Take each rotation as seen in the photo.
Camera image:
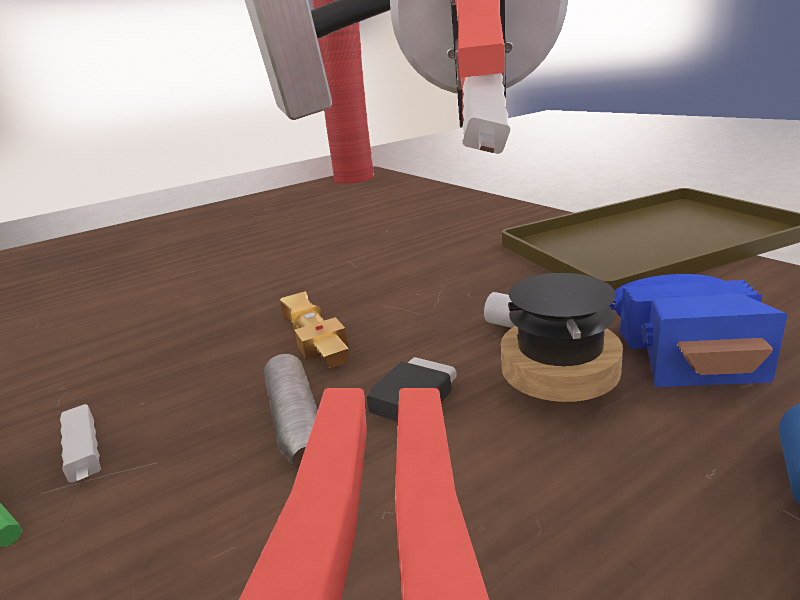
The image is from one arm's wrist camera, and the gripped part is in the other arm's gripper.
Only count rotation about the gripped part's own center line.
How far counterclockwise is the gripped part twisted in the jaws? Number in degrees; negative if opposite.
-19.4
